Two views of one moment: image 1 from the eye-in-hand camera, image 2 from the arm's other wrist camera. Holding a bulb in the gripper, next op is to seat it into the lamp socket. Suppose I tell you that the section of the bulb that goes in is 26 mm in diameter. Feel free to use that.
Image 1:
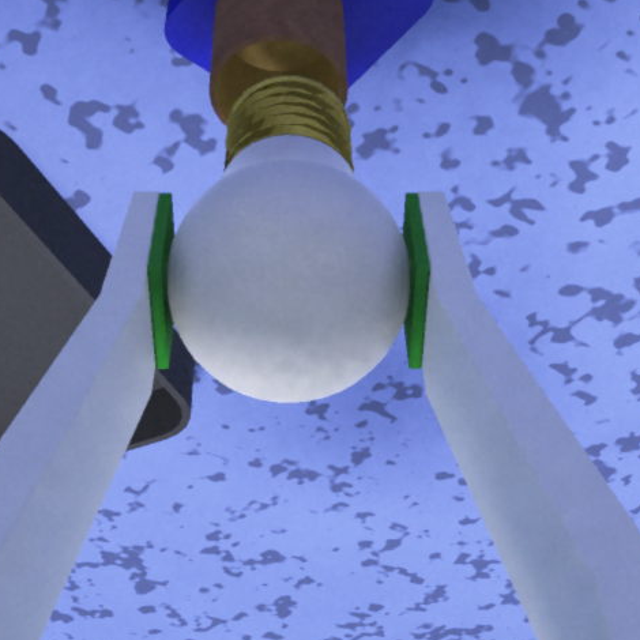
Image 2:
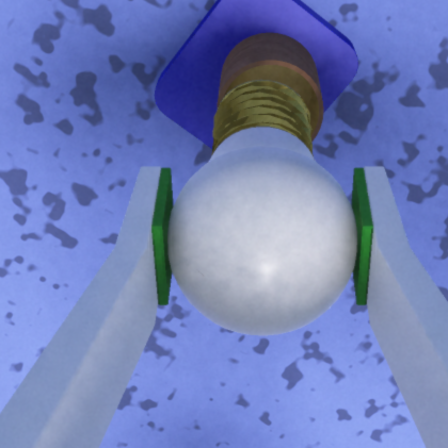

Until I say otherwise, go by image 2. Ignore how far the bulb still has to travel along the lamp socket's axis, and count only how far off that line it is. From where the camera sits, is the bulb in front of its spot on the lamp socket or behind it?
in front
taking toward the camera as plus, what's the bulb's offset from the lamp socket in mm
+1.2 mm
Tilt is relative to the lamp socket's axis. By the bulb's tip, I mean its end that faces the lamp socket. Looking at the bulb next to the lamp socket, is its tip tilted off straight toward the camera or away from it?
Its tip is tilted off toward the camera.
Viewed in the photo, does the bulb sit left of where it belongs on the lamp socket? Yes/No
Yes
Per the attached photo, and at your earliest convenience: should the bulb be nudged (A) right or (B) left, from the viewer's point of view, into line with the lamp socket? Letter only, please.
A
